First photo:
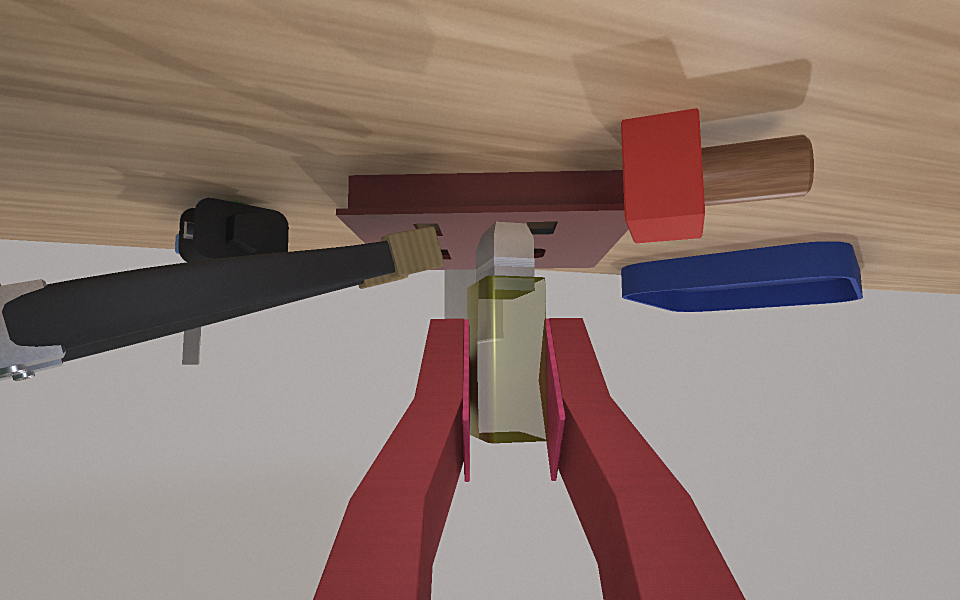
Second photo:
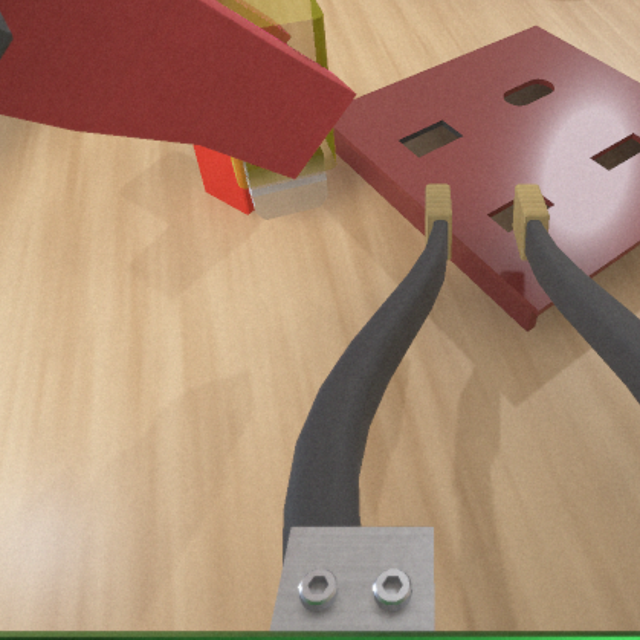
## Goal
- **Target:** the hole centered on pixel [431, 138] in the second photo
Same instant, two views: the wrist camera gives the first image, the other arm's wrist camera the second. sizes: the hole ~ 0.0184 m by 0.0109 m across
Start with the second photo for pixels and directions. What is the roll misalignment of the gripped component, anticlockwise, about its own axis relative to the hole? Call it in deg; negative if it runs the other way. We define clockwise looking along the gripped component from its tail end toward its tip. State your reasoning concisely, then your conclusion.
Across its tip, its midline runs from [262, 209] to [316, 196]
Matched to the hole, that would run from [265, 214] to [313, 192]
So it's rolled about 17° clockwise
Answer: -17
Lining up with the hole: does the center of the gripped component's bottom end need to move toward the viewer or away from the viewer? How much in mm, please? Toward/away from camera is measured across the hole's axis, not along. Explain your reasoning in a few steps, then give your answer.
The second photo: tip at [289, 203], hole at [431, 138]
The first photo: tip at [503, 229], hole at [540, 228]
Let g be the gap along the axis, d the offset away from the second photo's camera, and s the offset to the right in the second photo
s ≈ -40.7 mm
In the second photo it looks -17.6 mm out along the axis: 0.79 g + 0.61 d + 0.07 s = -17.6
In the first photo it looks -9.8 mm across the axis (right is positive): 0.79 d - 0.61 s = -9.8
Solving: g = 15.2 mm, d = -43.8 mm
Answer: away, 43.8 mm
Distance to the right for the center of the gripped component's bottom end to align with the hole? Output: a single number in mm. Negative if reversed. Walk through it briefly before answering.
Tip at [289, 203], hole at [431, 138]
Gap along the axis ≈ 15.0 mm
Pushed straight in, it lands at [296, 243]
Its miss has a component of 138.4 px to the left
Scale that way ≈ 3.4 px/mm
Offset = 138.4 / 3.4 = 40.7 mm
Answer: 40.7
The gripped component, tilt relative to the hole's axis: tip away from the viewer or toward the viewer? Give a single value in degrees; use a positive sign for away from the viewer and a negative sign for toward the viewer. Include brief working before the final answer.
If it were straight, the gripped component would be seen about 47° from end-on
It's seen about 47° from end-on
Its tail end leans 47 - 47 = 0°
Answer: 0
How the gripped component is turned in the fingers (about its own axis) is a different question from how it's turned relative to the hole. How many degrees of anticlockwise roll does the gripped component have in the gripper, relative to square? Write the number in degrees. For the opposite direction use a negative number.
-14
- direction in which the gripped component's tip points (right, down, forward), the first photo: [-0.01, -0.99, 0.13]
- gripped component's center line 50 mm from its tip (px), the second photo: [262, 24]
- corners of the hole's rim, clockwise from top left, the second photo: [397, 140], [442, 119], [463, 136], [418, 157]
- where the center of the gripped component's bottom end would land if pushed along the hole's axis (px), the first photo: [502, 174]
